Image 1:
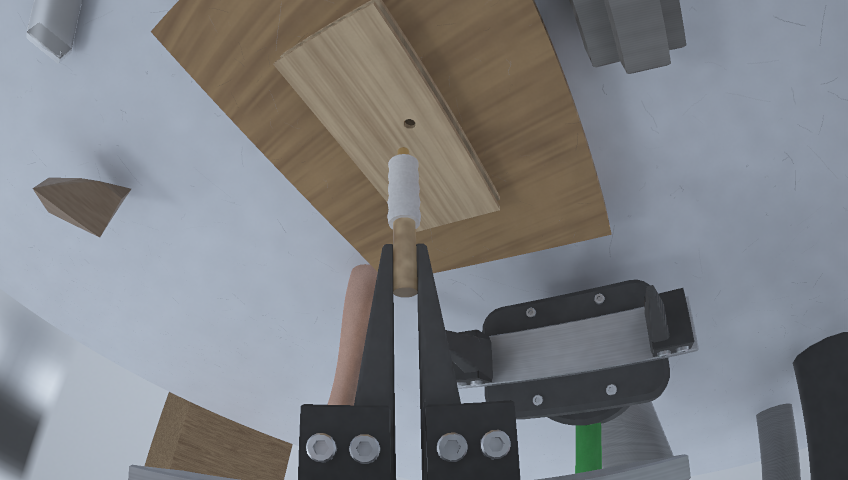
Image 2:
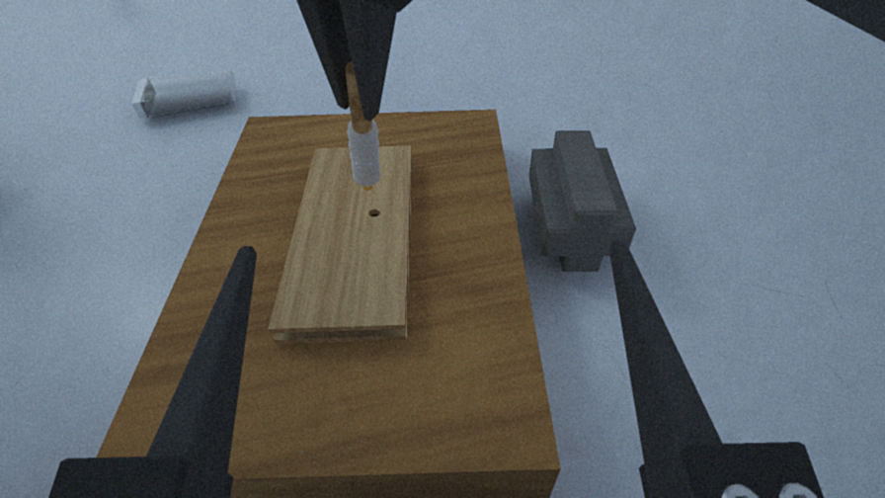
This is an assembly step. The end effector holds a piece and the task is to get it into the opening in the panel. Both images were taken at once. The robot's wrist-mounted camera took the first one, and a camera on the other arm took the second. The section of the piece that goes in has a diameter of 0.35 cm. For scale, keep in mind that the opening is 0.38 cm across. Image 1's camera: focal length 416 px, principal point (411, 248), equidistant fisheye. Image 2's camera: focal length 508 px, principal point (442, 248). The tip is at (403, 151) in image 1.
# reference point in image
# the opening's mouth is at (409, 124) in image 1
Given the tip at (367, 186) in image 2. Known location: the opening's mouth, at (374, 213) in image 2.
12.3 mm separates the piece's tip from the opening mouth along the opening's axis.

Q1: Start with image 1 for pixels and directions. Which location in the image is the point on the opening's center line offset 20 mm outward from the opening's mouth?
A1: (398, 164)
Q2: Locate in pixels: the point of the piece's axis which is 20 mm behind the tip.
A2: (404, 205)
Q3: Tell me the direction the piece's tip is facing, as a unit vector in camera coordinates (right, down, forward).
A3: [-0.02, -0.86, 0.51]
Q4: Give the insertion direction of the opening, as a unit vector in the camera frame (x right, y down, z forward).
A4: [0.15, -0.78, 0.60]
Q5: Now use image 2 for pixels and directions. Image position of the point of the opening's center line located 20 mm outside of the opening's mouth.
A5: (366, 165)
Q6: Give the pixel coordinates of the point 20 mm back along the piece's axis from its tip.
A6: (363, 141)
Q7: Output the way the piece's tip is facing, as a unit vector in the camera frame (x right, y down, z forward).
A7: [-0.06, 0.54, 0.84]
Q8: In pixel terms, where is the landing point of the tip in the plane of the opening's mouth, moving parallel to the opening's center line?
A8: (372, 215)
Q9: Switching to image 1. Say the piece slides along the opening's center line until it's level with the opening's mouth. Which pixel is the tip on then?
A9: (409, 127)
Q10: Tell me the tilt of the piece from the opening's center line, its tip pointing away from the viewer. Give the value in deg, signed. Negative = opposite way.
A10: -5
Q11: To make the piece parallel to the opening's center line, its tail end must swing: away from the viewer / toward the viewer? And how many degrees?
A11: 5° toward
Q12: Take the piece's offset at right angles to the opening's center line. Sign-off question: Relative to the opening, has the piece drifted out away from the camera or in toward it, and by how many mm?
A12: Out away from the camera, 1.2 mm
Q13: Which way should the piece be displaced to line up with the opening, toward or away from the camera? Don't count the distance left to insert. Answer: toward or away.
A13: toward
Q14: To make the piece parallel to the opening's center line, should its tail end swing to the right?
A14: no
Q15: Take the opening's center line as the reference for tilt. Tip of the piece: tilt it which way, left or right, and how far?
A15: 11° to the right
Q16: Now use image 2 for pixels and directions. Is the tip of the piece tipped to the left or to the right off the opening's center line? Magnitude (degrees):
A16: 3° left
